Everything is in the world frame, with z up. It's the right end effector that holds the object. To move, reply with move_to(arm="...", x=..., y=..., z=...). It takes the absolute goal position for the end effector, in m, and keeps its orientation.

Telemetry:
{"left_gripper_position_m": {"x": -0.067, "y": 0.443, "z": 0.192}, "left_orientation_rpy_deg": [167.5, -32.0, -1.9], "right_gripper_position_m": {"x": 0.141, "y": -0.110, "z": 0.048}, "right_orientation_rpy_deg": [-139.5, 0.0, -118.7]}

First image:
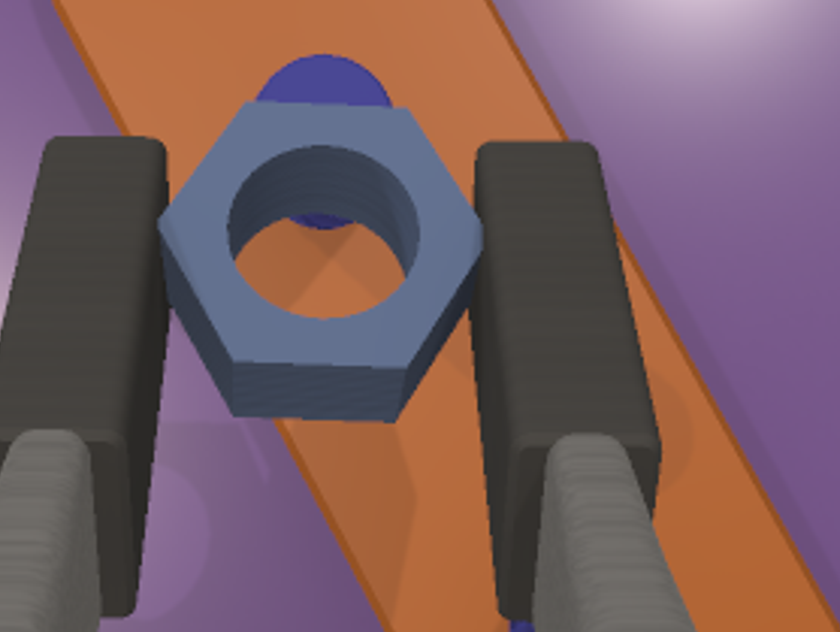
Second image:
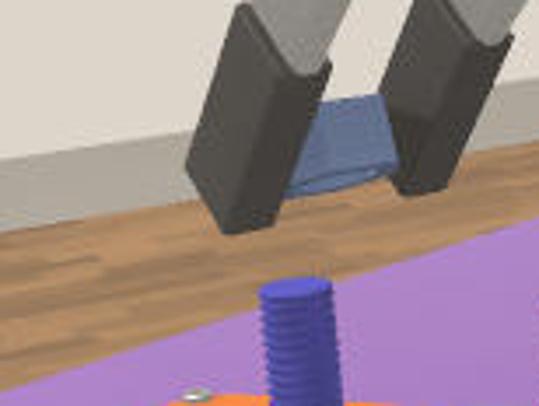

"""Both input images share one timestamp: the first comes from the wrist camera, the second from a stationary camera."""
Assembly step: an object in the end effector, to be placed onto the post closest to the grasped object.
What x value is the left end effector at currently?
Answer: -0.067
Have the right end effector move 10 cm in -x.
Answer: move_to(arm="right", x=0.041, y=-0.110, z=0.048)
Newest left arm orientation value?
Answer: [167.5, -32.0, -1.9]
